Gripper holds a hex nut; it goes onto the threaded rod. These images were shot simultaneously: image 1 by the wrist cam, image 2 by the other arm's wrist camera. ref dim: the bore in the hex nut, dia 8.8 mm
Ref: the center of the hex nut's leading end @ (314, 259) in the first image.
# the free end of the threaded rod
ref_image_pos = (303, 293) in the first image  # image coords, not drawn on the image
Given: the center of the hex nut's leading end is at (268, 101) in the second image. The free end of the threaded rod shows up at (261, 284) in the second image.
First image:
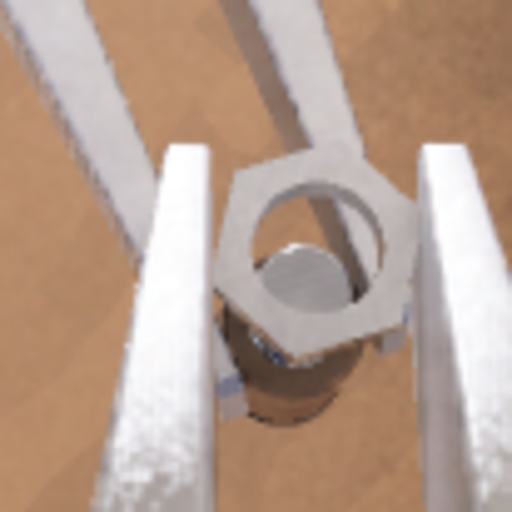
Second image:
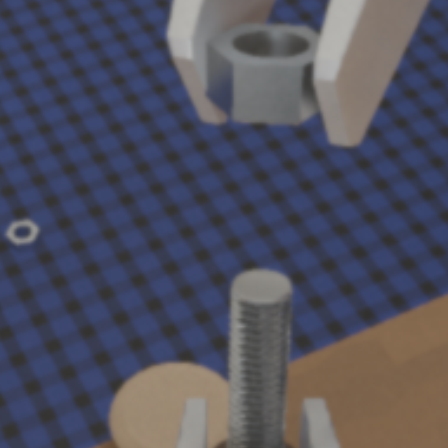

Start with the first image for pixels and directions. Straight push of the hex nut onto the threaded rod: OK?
Yes. It's lined up and straight, so slide it straight on.
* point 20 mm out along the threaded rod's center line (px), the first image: (312, 266)
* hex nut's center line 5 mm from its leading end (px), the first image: (316, 250)
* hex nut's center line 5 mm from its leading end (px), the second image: (270, 59)
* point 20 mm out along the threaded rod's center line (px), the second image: (267, 138)
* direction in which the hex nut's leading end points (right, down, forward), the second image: [-0.01, 0.83, 0.56]
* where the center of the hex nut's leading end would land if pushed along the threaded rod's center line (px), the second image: (261, 284)
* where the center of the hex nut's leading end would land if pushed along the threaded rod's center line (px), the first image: (303, 293)
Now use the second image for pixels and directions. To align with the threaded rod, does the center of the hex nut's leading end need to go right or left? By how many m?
0.0000 m
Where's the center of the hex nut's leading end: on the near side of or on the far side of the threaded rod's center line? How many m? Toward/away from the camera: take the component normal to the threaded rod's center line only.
0.0000 m
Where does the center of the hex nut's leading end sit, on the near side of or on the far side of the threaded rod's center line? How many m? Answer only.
0.0000 m
